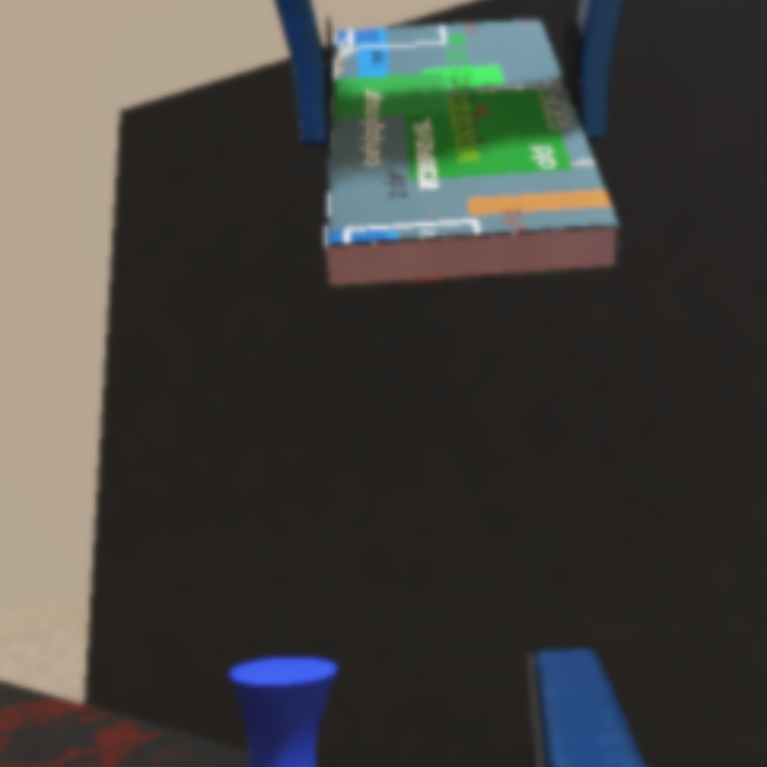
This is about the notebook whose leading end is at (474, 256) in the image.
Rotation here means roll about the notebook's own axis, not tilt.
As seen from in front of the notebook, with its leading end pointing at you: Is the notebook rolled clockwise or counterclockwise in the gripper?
counterclockwise

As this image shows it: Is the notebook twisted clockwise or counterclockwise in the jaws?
counterclockwise

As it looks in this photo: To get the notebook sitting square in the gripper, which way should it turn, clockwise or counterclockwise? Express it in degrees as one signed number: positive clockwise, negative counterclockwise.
3

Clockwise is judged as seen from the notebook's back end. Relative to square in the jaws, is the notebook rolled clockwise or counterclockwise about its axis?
clockwise
